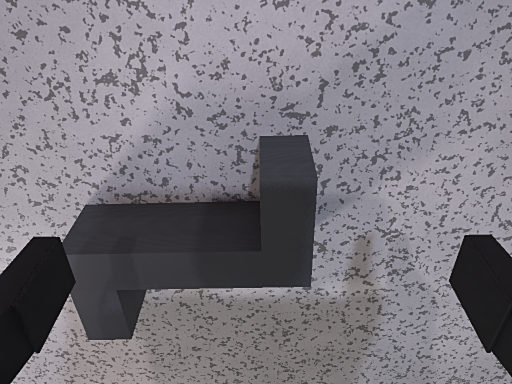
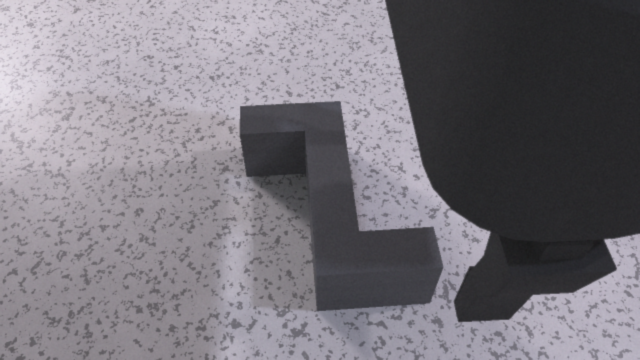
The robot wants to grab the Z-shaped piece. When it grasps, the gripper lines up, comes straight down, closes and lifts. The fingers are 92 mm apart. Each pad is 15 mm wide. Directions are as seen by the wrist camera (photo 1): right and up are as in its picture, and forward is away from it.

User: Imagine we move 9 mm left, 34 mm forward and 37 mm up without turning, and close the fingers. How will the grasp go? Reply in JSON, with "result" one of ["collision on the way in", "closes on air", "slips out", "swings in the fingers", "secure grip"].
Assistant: {"result": "closes on air"}

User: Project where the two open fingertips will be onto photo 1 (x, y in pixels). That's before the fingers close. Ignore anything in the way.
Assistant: [89, 128] and [376, 125]
